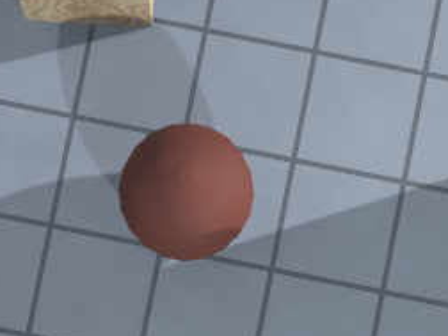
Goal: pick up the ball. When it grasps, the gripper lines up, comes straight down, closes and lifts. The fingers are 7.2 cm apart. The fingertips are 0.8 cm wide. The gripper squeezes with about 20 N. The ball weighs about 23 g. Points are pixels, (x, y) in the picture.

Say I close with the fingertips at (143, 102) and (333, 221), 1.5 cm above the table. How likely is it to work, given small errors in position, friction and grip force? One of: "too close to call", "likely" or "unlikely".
unlikely
